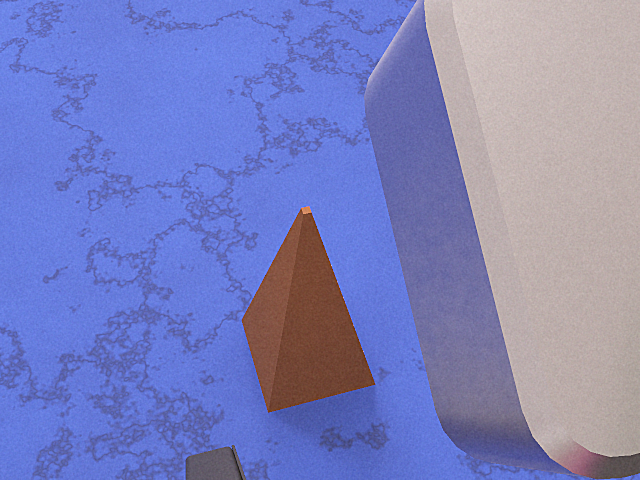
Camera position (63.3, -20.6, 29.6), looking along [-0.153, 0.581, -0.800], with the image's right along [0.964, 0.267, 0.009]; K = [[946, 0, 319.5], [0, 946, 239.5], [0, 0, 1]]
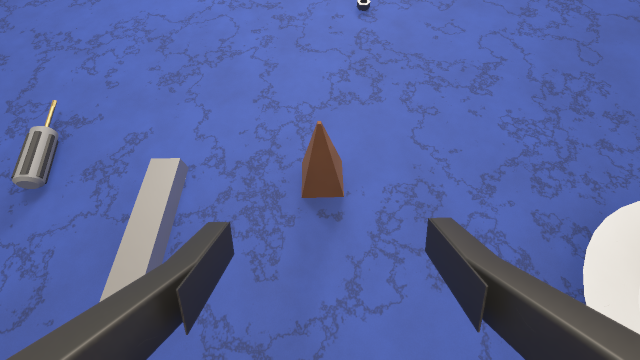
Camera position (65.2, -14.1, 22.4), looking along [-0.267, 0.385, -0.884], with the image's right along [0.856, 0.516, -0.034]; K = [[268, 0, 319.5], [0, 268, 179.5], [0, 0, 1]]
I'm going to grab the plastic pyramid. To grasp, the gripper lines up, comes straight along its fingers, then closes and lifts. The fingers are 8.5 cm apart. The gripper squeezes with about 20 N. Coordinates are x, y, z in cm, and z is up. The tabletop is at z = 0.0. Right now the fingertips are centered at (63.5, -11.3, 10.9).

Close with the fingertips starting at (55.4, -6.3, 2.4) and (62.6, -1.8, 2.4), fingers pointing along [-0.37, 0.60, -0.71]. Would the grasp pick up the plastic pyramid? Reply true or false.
true
